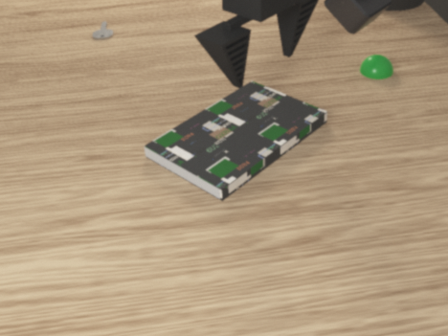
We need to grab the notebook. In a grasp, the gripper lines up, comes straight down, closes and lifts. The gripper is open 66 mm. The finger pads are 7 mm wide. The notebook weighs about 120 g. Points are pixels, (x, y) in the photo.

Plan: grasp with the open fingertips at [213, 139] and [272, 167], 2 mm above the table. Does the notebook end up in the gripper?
No
